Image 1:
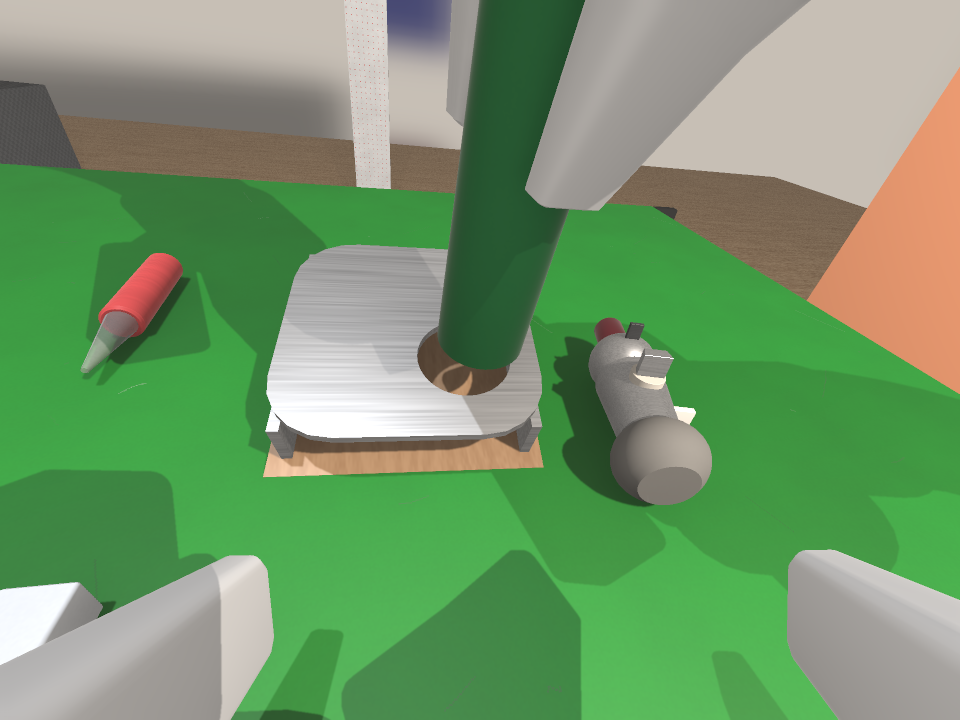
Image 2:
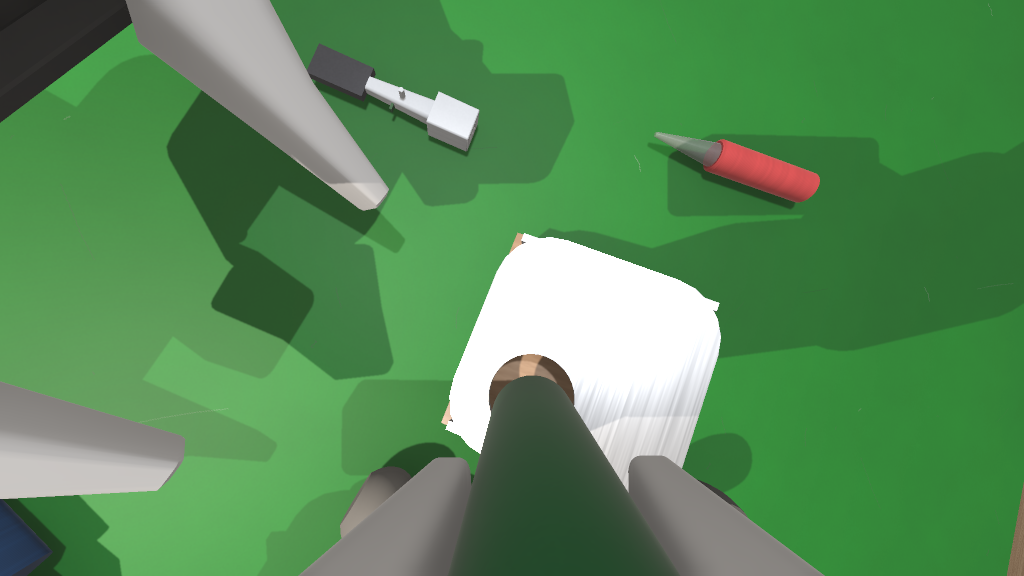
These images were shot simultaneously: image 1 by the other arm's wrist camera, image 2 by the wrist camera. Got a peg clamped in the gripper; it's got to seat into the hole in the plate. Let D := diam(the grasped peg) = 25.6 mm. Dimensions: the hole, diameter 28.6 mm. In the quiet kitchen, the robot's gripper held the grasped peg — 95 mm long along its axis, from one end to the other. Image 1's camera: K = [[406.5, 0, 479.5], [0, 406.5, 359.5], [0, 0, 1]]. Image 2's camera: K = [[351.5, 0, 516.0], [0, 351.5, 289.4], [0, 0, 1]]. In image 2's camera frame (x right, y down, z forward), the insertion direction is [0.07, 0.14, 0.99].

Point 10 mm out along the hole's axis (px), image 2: (530,402)
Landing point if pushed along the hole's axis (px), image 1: (477,350)
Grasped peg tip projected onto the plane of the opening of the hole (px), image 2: (533,412)
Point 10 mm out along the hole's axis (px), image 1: (468,334)
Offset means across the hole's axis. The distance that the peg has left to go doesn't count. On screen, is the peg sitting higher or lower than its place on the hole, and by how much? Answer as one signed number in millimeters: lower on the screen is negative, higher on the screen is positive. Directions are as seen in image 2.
-5 mm
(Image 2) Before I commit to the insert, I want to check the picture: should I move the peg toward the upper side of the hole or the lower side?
Move it toward the upper side in the picture.
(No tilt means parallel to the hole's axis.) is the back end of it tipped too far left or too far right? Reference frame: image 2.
right
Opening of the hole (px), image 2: (531,397)
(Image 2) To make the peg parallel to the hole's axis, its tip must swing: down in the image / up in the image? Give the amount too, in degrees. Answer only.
Down, 4 deg
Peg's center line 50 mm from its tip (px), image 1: (519,168)
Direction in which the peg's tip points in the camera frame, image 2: [0.00, 0.07, 1.00]
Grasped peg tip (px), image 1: (480,337)
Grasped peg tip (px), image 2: (532,416)
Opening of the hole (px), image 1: (464,356)
